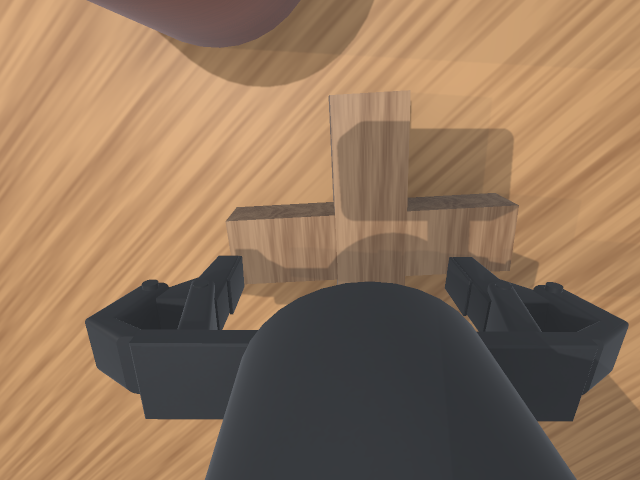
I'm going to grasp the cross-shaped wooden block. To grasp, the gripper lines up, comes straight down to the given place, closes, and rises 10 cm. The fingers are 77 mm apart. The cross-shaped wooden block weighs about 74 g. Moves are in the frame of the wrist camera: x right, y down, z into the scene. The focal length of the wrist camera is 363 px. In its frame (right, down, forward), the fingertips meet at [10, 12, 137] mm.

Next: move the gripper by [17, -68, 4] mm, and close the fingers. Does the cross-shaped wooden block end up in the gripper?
Yes.

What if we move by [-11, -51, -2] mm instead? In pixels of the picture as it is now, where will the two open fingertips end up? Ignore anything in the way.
[213, 135] and [419, 137]
